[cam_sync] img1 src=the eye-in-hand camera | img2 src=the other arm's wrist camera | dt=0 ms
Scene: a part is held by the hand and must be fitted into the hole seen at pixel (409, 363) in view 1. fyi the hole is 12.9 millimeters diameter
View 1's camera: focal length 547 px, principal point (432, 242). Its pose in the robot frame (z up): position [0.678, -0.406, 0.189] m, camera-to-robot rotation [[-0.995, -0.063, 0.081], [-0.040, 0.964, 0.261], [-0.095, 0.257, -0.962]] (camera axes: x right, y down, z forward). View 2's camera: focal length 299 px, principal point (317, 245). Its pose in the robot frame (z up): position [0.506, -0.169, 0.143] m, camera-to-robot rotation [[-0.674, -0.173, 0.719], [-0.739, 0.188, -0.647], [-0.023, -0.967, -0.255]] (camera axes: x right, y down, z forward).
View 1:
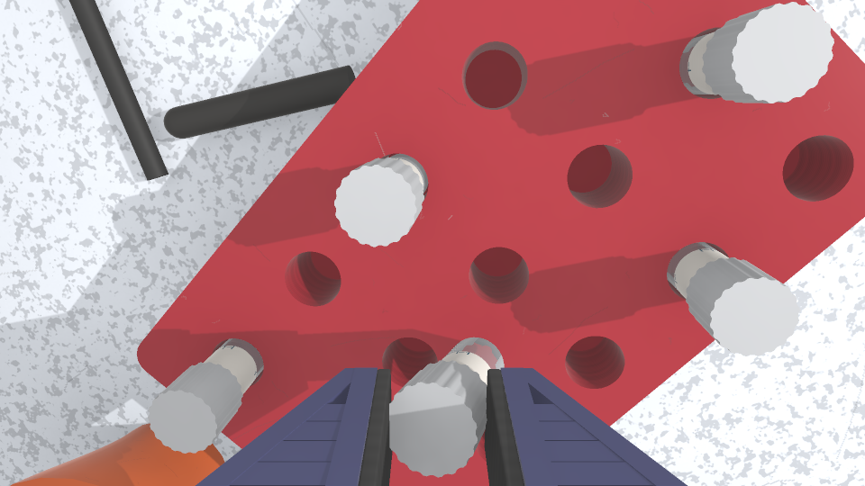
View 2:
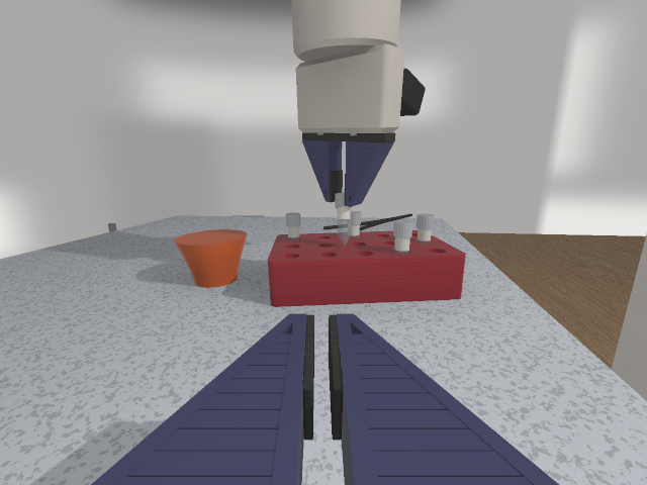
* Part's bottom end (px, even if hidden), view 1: (485, 351)
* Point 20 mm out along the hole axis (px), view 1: (396, 411)
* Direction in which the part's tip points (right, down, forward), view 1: [0.28, -0.07, 0.96]
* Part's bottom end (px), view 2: (344, 244)
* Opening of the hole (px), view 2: (326, 245)
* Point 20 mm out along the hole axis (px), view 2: (325, 222)
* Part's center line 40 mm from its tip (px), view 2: (343, 198)
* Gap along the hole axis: 2 mm
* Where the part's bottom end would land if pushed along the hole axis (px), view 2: (344, 247)
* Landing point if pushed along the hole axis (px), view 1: (485, 347)
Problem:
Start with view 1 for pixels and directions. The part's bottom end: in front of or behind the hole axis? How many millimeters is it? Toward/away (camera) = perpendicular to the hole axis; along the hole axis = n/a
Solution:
In front, 7 mm
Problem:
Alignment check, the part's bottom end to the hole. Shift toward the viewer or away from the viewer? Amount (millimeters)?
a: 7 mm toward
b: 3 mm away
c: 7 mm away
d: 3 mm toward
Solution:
c
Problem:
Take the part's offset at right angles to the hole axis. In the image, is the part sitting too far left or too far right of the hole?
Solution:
Right
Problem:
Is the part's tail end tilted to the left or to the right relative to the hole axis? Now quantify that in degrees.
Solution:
Left, 12°
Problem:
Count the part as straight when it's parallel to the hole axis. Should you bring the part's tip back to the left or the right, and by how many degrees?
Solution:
The left, 12°
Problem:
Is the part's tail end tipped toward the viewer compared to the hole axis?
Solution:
Yes
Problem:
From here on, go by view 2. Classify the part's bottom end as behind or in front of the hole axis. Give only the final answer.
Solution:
In front
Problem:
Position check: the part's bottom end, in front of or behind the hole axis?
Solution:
In front
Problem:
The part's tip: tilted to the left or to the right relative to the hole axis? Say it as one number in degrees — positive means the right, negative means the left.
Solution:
1
